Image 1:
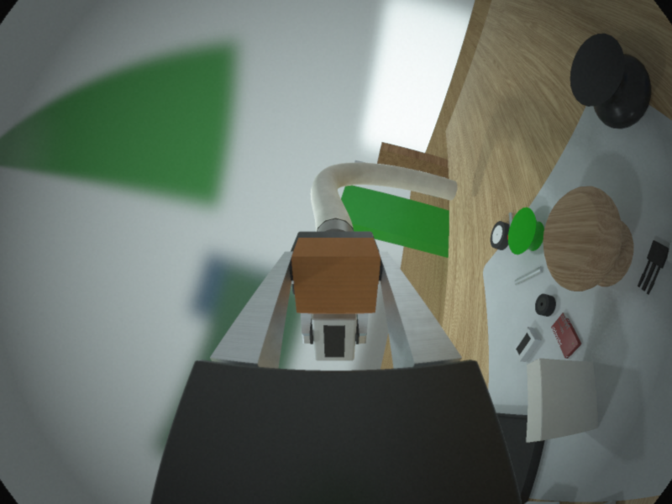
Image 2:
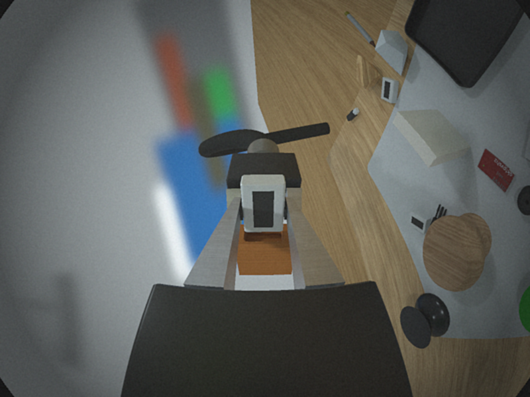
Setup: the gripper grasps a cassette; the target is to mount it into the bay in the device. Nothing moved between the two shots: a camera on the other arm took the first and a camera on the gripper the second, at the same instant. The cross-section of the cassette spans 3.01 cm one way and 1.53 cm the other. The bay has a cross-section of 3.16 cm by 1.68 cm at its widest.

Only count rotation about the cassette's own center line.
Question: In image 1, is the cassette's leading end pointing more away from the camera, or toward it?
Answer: toward
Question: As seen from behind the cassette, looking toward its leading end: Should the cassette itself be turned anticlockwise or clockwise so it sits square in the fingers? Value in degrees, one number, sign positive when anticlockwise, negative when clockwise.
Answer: 0
